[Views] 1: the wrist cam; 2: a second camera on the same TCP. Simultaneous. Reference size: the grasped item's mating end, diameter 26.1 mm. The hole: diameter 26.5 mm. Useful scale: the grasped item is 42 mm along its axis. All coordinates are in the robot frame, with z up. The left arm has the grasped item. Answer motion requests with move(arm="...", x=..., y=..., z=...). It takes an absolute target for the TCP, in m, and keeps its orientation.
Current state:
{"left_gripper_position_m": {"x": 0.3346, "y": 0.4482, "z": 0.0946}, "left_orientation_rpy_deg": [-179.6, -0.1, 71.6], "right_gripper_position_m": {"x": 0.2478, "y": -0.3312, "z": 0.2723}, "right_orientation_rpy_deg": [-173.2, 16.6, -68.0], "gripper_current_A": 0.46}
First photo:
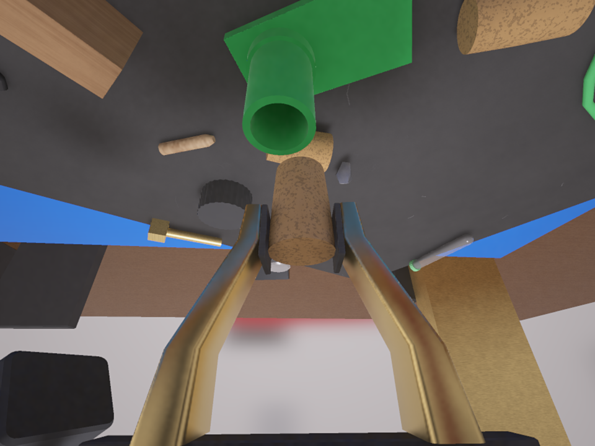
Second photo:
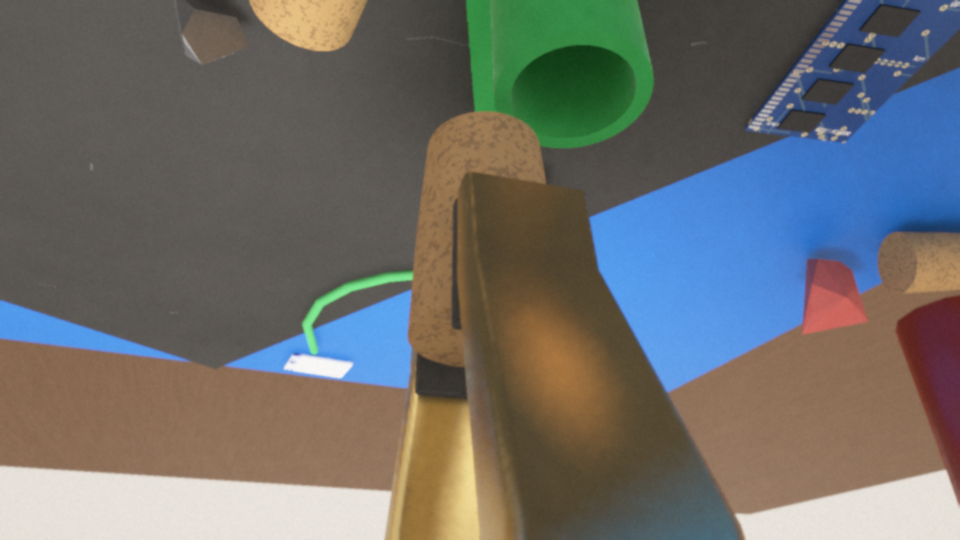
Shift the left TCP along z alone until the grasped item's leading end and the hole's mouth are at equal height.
move(arm="left", x=0.3346, y=0.4482, z=0.0829)
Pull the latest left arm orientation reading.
[-179.6, -0.1, 71.6]
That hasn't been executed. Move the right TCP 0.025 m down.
move(arm="right", x=0.2478, y=-0.3312, z=0.2473)
